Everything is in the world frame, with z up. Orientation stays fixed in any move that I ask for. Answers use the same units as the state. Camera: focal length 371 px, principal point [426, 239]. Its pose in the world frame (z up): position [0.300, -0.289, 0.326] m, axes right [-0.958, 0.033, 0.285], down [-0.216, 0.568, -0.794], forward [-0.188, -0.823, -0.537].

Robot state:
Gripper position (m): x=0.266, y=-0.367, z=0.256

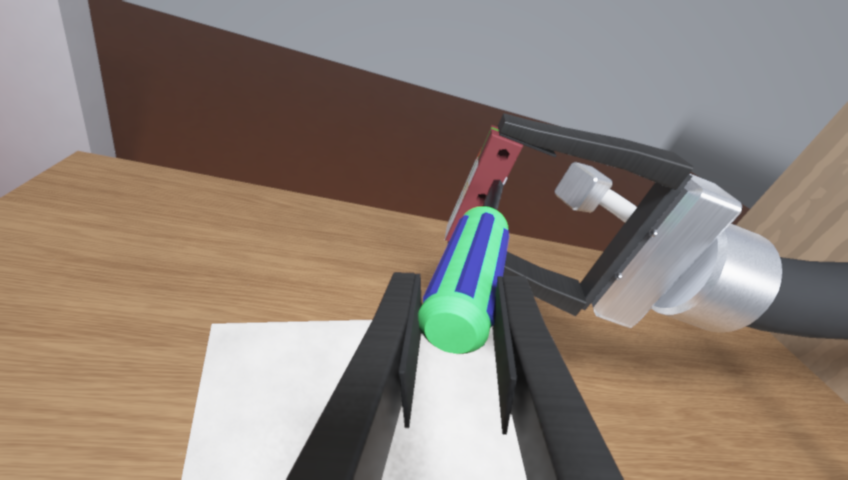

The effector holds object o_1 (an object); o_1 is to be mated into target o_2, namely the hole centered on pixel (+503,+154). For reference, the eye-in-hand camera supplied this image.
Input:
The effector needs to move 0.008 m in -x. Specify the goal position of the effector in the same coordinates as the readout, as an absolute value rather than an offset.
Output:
x=0.258, y=-0.367, z=0.256
